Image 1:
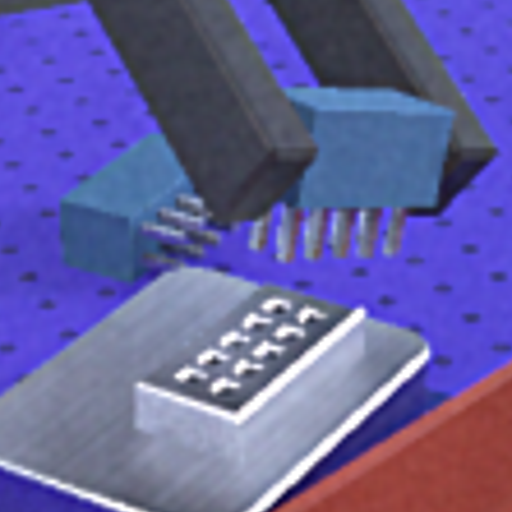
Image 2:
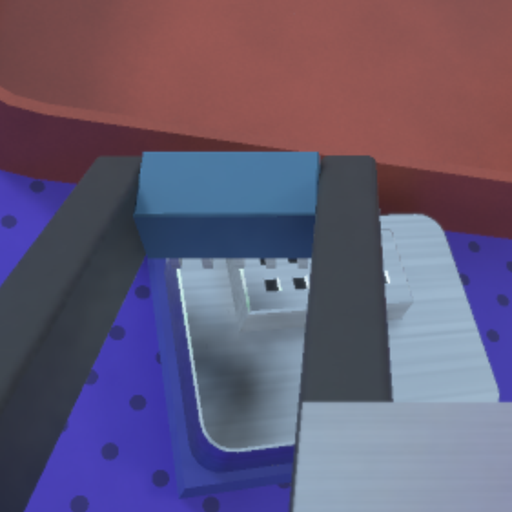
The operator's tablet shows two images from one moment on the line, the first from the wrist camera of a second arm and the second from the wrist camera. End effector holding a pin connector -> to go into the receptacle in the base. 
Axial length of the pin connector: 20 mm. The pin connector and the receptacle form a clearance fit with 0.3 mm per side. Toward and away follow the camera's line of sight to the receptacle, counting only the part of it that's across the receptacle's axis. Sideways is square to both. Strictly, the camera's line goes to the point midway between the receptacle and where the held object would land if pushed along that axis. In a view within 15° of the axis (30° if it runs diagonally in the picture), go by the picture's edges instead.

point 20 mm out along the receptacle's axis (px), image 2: (362, 203)

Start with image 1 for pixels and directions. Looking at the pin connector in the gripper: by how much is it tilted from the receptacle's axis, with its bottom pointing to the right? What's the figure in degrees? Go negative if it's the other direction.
-11

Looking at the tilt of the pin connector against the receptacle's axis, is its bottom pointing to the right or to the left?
left
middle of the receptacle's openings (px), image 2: (325, 267)
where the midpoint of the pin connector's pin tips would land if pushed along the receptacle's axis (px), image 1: (324, 292)

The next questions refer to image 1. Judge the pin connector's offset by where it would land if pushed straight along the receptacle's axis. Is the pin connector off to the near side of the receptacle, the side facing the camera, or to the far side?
far

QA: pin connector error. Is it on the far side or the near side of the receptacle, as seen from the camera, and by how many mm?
Far side, 13.7 mm
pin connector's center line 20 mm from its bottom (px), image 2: (228, 183)
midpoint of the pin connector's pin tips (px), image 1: (324, 251)
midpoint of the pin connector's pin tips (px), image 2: (241, 250)

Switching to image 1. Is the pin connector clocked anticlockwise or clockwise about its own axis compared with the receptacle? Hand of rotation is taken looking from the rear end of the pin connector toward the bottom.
clockwise

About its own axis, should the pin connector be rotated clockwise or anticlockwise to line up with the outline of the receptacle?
anticlockwise
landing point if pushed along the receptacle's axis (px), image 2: (232, 269)
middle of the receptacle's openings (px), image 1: (252, 346)

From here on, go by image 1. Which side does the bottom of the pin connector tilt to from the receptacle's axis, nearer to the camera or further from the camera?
nearer

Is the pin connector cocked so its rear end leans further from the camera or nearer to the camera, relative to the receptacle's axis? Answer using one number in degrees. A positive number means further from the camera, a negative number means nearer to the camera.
16
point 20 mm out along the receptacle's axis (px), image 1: (251, 205)
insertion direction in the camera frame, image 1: [0.02, 0.85, 0.53]

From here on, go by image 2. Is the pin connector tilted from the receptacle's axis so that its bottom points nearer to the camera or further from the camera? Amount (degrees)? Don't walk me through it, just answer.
further, 11°

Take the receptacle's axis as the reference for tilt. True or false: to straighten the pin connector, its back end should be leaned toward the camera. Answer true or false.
false
